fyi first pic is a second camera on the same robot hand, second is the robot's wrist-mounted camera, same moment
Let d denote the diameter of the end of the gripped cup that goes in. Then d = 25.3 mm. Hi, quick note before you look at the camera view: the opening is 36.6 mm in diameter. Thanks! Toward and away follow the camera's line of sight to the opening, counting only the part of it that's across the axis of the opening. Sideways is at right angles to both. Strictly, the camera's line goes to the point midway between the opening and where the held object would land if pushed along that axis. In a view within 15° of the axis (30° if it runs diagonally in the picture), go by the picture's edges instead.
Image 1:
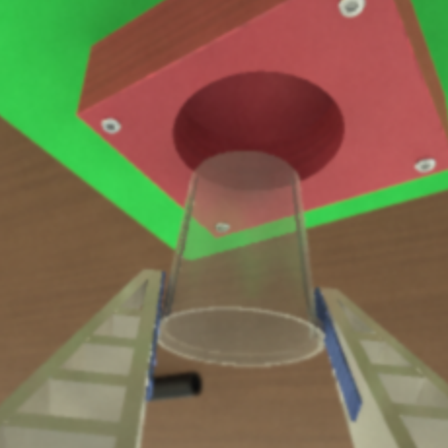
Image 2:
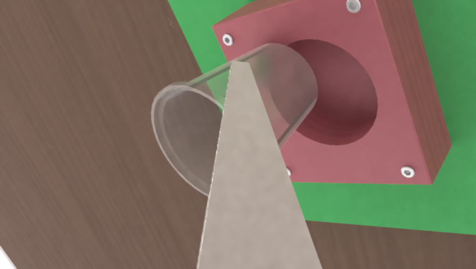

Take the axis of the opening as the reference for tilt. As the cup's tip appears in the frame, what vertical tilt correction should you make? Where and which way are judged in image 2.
Tip tilted up

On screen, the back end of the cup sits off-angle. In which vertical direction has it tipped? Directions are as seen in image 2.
Up

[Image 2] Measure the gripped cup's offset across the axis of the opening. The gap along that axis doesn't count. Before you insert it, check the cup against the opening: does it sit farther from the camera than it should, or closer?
Farther

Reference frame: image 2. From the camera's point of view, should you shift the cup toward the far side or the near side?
The near side

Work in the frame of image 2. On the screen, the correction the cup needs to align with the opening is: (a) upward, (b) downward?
(b) downward
